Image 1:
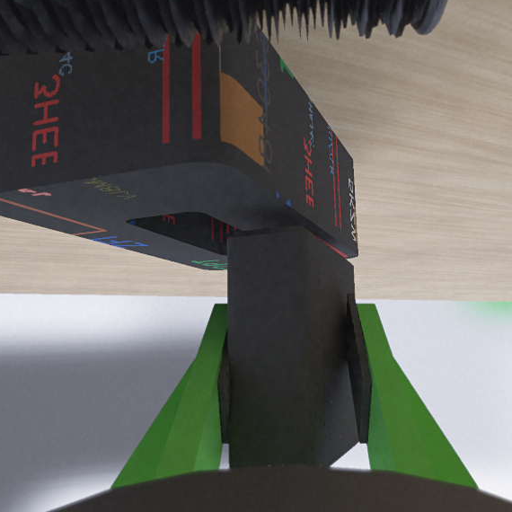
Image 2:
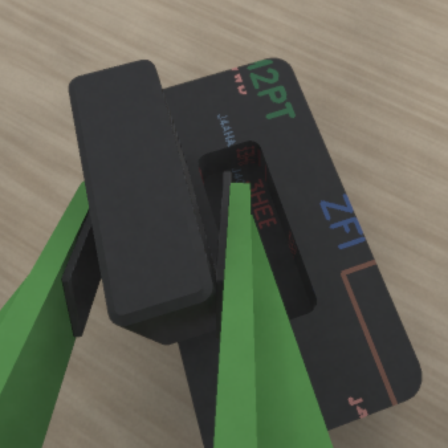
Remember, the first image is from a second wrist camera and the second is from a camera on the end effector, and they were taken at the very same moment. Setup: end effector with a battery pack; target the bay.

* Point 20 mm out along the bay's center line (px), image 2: (252, 203)
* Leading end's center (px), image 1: (299, 248)
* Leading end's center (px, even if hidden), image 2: (172, 240)
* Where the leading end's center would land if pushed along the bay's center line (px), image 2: (174, 245)
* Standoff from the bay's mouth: 4.2 mm
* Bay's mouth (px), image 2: (253, 228)
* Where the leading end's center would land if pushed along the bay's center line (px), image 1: (298, 230)
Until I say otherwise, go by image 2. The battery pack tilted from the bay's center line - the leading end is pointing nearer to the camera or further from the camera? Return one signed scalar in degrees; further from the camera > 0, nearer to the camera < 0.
1
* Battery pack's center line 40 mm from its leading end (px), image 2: (139, 186)
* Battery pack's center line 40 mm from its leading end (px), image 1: (304, 432)
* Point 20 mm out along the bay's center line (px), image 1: (215, 323)
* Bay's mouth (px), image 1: (214, 237)
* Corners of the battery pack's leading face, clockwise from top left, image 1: (232, 231), (300, 224), (348, 261), (298, 265)
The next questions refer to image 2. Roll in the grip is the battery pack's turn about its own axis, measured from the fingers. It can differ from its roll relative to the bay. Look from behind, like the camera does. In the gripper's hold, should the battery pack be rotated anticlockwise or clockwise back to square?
It should be rotated clockwise by 17 degrees.
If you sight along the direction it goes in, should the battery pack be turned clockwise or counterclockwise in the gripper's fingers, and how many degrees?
Clockwise, 17 degrees
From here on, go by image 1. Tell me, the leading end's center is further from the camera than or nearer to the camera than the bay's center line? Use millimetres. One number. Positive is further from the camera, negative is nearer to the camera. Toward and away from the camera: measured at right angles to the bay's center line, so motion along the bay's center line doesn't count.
-5.7
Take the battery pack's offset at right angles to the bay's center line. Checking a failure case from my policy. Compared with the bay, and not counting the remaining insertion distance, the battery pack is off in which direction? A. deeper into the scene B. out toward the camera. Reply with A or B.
B
